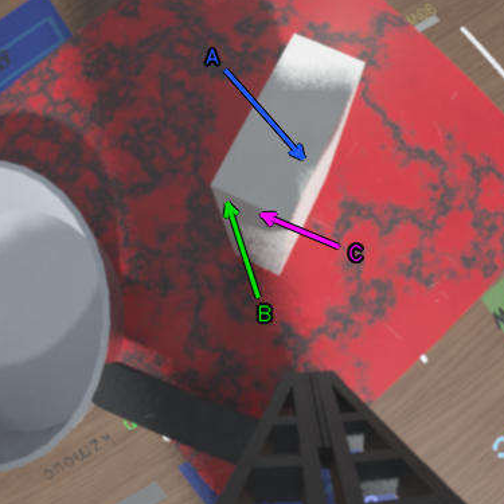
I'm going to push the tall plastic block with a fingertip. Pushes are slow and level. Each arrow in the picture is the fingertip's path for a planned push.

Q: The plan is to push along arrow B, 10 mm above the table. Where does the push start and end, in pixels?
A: From [257, 296] to [227, 204]

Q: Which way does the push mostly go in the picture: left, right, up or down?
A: up

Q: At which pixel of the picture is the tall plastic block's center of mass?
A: [285, 180]

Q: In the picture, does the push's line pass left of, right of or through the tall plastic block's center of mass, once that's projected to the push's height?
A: Left of it

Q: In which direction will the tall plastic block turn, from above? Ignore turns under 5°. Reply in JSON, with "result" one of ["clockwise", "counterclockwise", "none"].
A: {"result": "clockwise"}
